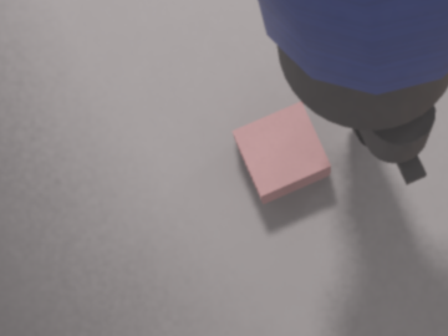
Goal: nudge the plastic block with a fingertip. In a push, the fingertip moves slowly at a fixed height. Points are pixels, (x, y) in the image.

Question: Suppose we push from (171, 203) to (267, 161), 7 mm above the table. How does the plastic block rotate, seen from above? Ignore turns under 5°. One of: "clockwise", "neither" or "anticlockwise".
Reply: neither
